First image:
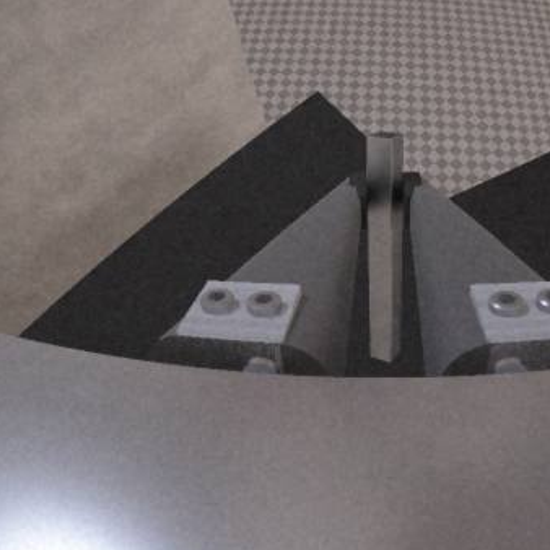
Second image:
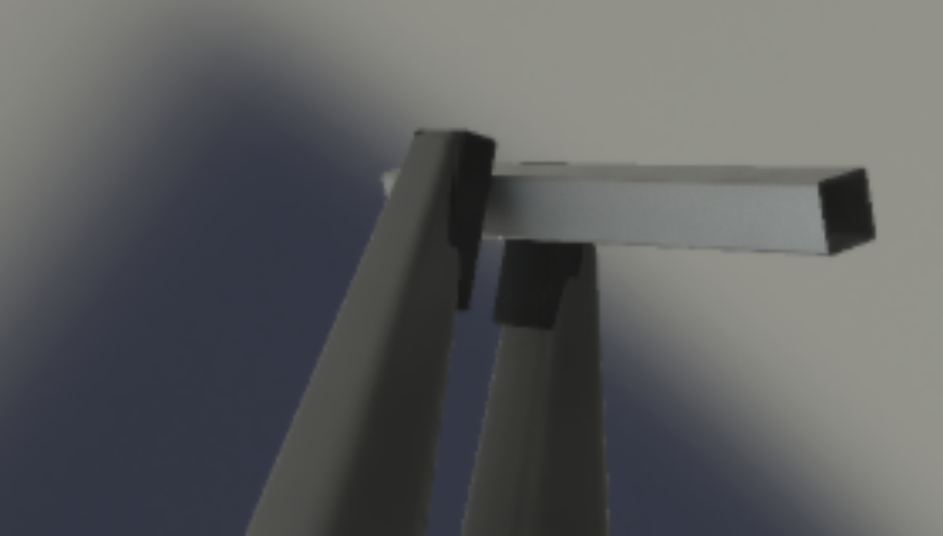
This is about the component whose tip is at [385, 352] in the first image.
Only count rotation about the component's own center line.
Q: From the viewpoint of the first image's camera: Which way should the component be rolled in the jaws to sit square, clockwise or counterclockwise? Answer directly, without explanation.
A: Counterclockwise

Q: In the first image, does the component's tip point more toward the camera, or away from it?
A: Away

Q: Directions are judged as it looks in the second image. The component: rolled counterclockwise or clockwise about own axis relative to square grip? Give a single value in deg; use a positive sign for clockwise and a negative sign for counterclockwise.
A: -26

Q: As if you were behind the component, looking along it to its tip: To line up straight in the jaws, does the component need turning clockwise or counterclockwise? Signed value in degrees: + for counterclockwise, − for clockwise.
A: +26
